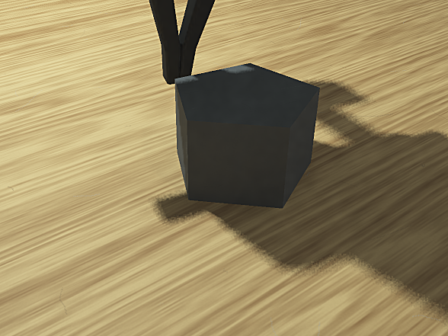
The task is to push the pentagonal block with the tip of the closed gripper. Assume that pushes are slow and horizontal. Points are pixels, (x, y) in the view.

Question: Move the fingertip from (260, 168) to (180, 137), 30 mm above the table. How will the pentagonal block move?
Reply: It slides, and turns clockwise by about 20° (seen from above).
